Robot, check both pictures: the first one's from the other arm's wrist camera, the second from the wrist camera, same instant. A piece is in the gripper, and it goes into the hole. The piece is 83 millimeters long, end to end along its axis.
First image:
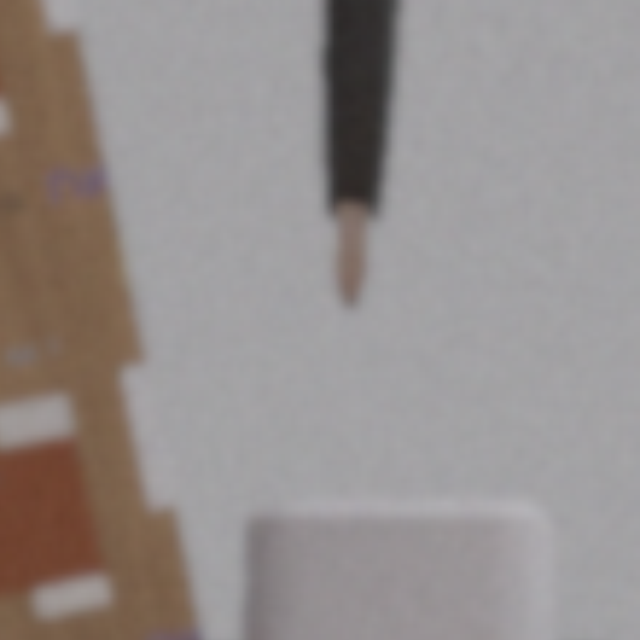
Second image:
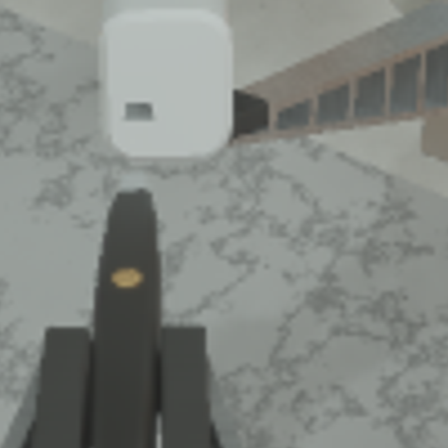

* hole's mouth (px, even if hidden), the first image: [362, 523]
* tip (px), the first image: [350, 304]
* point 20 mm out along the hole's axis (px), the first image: [364, 347]
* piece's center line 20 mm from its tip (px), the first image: [356, 139]
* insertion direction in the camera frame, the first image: [0.00, 0.98, -0.21]
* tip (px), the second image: [135, 177]
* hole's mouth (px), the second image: [138, 112]
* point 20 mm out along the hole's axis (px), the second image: [136, 156]
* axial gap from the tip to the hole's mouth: 25 mm
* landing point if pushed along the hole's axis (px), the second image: [137, 120]
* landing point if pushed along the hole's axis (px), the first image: [346, 523]

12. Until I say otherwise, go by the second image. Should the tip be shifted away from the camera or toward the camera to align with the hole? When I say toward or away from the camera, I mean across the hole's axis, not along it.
toward

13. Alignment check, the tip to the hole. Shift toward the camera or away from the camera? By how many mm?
2 mm toward

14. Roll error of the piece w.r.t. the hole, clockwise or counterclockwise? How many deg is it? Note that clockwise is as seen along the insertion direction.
Hard to tell from this view: probably between 4° clockwise and 34° counterclockwise. A closer look or another angle would help.

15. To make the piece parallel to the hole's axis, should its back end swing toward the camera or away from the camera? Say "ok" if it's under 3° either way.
ok

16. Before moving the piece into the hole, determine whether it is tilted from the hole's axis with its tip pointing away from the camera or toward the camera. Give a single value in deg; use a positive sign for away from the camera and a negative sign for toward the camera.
1
